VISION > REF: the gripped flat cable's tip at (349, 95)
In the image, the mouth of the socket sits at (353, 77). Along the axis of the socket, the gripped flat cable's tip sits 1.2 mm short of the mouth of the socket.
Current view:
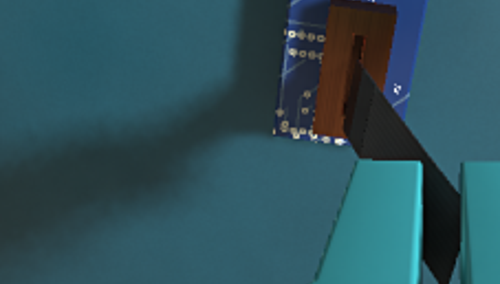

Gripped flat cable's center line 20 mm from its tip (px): (388, 153)
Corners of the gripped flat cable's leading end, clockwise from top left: (355, 59), (358, 60), (344, 128), (342, 128)
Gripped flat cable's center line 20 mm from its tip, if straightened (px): (350, 152)
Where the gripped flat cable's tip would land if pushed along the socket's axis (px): (349, 92)

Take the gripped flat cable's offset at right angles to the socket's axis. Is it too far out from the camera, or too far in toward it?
Too far out from the camera, 3.2 mm.

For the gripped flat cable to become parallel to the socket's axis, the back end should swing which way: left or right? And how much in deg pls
18° left

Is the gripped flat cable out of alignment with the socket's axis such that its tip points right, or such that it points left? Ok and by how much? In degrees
18° left

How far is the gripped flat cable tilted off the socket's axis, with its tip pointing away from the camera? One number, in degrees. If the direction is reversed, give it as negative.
-3

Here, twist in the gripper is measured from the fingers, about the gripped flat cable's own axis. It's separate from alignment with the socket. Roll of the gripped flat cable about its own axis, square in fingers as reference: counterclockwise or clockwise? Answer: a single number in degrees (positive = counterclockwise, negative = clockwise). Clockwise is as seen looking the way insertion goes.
-14
